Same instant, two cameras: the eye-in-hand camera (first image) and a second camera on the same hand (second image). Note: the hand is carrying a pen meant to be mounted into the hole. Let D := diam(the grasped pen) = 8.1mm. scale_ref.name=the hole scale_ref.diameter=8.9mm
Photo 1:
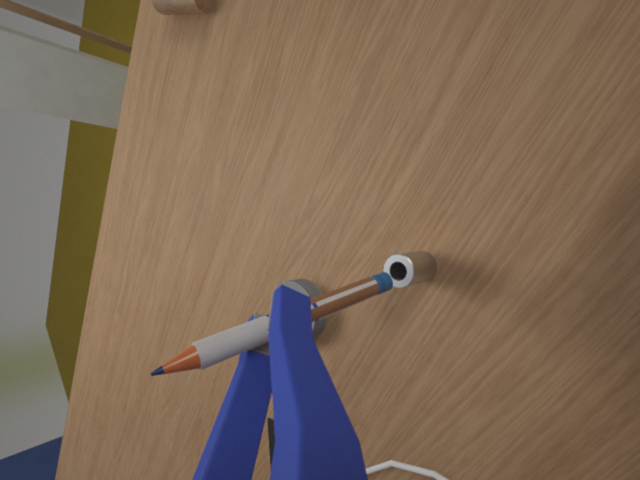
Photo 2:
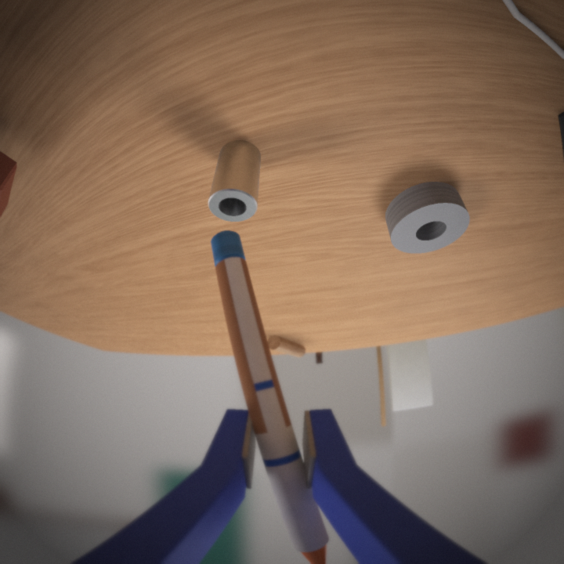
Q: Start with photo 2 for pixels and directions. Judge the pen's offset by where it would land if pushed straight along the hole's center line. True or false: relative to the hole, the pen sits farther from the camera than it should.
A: False
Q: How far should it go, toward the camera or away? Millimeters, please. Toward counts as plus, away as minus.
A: -3 mm
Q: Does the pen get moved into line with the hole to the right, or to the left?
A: right
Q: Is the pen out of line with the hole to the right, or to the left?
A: left
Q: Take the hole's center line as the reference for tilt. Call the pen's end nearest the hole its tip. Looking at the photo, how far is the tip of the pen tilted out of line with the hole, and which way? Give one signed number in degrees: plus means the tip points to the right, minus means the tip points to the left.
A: -15°
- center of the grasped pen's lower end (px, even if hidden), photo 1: x=387, y=280
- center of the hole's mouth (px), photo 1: x=397, y=271
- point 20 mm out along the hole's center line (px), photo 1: x=374, y=275
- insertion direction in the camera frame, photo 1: [0.66, -0.03, 0.75]
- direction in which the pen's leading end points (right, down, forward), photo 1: [0.79, -0.20, 0.58]
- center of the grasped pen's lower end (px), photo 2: x=224, y=237
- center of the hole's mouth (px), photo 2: x=232, y=207
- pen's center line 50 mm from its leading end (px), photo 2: x=273, y=429
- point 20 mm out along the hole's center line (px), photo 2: x=225, y=262
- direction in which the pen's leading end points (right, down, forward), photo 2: [-0.27, -0.86, 0.42]
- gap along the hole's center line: 14 mm
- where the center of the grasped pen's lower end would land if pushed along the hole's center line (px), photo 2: x=230, y=200
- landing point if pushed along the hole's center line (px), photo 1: x=402, y=276
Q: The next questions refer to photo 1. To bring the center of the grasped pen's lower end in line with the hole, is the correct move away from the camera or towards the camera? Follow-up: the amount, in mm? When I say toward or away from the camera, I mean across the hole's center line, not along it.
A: away, 2 mm
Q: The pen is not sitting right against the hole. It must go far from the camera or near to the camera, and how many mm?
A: Far from the camera, by 2 mm.
